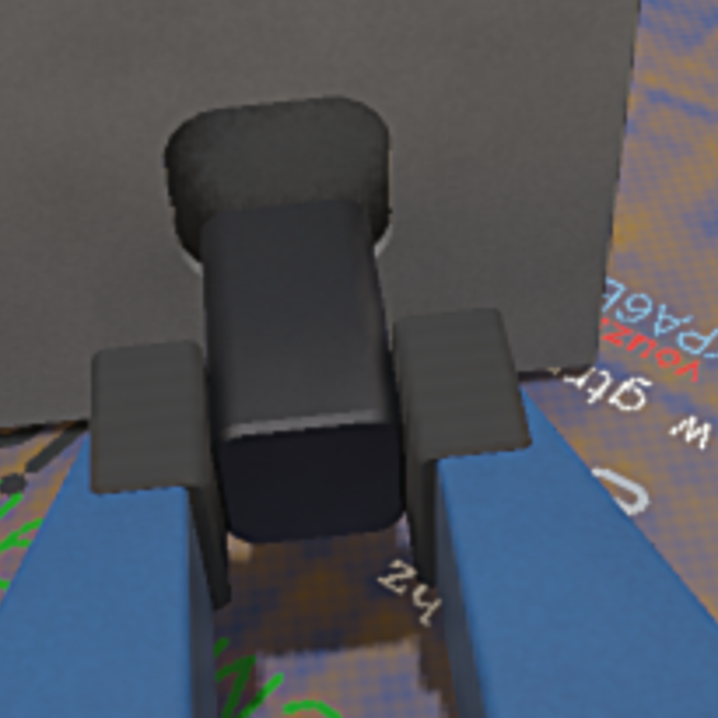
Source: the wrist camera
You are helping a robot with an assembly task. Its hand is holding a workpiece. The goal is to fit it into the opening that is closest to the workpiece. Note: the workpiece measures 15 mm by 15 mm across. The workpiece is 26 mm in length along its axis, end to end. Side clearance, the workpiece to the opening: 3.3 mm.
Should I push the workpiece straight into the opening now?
Yes. It's lined up and straight, so slide it straight in.
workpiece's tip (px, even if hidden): (288, 265)
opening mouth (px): (281, 196)
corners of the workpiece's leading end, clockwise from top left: (203, 214), (361, 197), (367, 311), (222, 327)
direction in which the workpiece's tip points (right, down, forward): [-0.07, -0.76, 0.64]
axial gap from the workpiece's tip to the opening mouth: 11.1 mm
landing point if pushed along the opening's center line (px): (280, 188)
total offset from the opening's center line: 1.0 mm
